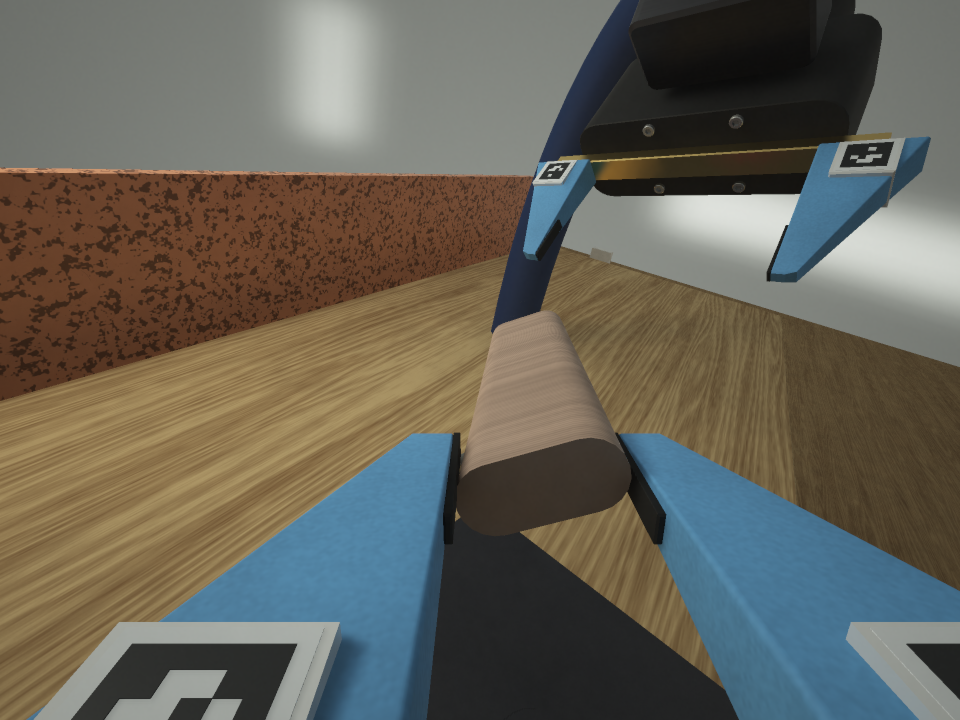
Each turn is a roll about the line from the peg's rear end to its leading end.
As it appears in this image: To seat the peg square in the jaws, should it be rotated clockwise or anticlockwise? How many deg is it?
Clockwise, 18.9°
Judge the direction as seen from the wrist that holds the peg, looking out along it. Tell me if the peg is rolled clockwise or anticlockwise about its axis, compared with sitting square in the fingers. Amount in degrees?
Anticlockwise, 18.9°
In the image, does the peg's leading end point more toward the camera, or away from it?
Away
